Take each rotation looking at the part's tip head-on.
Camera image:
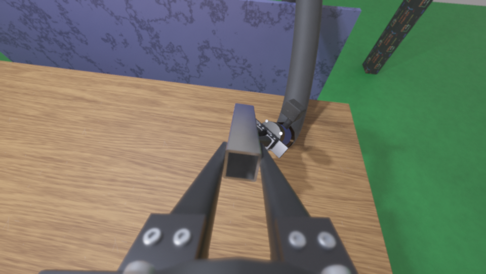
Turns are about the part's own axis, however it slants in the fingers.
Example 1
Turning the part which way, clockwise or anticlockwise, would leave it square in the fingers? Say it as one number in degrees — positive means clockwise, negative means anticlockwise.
6
